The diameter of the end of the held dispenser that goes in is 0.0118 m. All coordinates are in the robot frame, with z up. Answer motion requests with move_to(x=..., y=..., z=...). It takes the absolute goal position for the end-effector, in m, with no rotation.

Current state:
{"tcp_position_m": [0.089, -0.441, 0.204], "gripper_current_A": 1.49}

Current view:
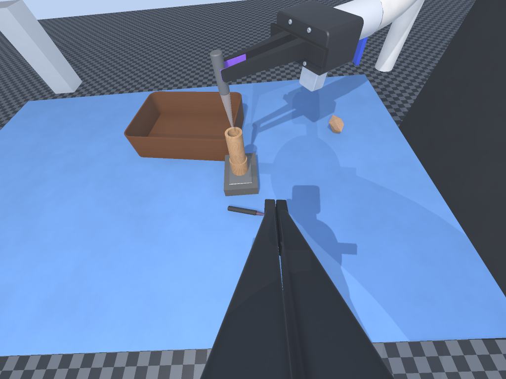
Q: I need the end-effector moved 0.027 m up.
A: move_to(x=0.089, y=-0.441, z=0.231)
